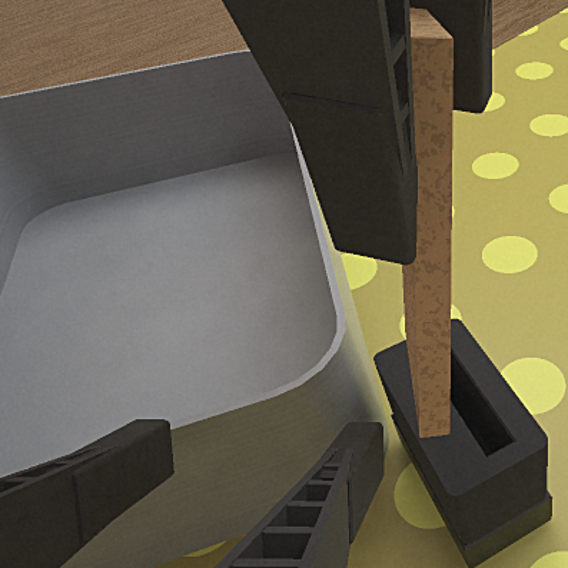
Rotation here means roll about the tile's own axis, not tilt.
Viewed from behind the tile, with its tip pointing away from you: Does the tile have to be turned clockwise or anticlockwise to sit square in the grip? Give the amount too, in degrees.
clockwise, 27°
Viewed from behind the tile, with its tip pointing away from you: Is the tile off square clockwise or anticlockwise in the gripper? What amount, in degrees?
anticlockwise, 27°
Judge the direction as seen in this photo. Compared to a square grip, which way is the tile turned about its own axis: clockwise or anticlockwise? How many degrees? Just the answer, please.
anticlockwise, 27°
